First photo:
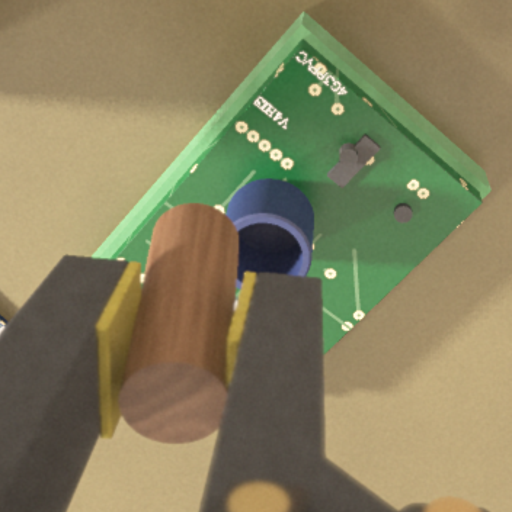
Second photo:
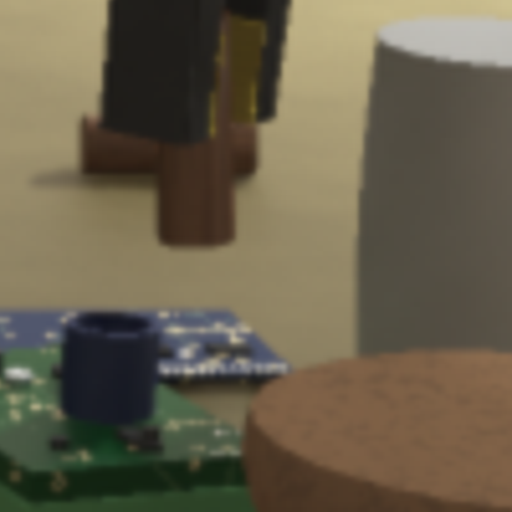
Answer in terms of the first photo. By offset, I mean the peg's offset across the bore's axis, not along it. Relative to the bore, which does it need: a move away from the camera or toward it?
away

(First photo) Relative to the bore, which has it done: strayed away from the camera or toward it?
toward

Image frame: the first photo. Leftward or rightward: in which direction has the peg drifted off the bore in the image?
Leftward

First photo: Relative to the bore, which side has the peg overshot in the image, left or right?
Left

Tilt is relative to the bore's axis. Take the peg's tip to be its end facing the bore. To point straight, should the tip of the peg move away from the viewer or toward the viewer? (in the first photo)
away

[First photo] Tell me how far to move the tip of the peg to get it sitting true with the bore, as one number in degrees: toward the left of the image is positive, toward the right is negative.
-5°

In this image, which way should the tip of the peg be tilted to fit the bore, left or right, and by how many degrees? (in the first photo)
Right, 5 degrees
